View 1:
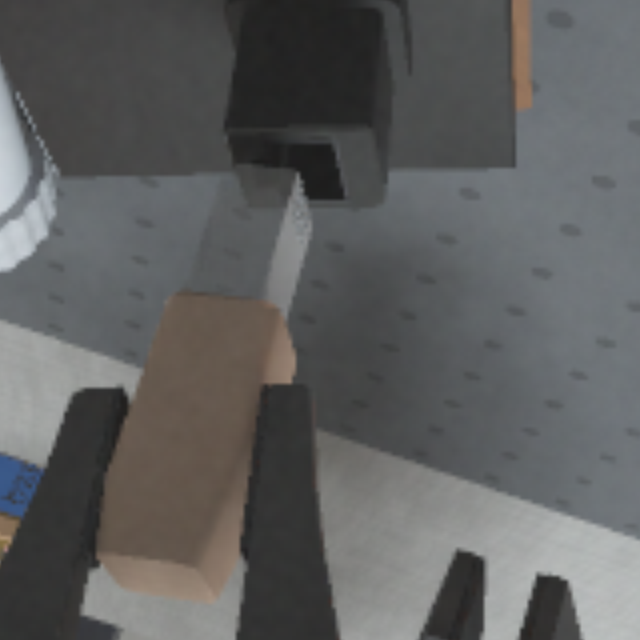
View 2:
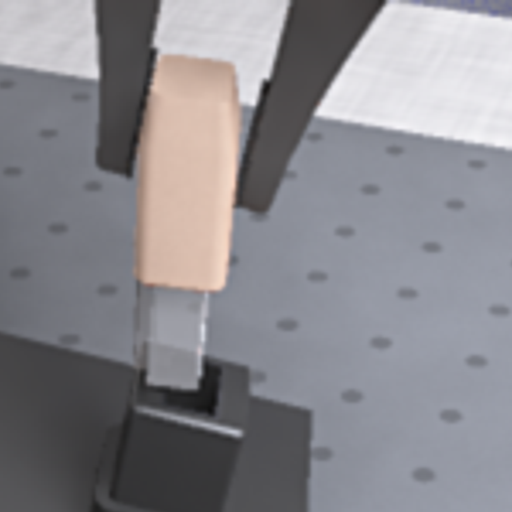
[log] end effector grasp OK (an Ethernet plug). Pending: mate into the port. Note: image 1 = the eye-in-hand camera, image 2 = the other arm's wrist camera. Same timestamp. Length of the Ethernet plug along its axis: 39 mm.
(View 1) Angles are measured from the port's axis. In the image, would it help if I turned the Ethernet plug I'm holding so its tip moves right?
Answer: No
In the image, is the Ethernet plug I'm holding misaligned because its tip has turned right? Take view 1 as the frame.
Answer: Yes
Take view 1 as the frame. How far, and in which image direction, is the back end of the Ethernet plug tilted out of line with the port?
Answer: 9° to the left
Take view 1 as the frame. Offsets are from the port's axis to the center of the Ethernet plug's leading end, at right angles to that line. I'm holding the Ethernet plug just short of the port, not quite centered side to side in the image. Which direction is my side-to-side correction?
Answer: Rightward.
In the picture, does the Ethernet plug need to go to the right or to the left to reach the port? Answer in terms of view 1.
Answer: It needs to go to the right.
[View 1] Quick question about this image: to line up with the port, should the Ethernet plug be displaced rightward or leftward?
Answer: It should be displaced rightward.
